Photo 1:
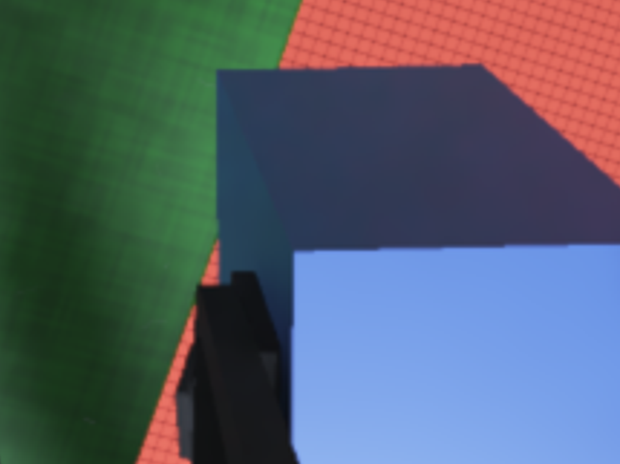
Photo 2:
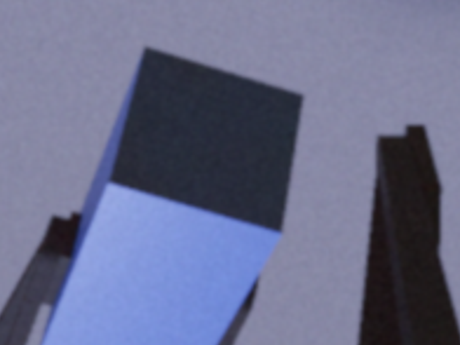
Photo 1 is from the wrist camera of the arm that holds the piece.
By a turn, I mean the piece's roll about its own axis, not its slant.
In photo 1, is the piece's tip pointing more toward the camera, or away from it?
away
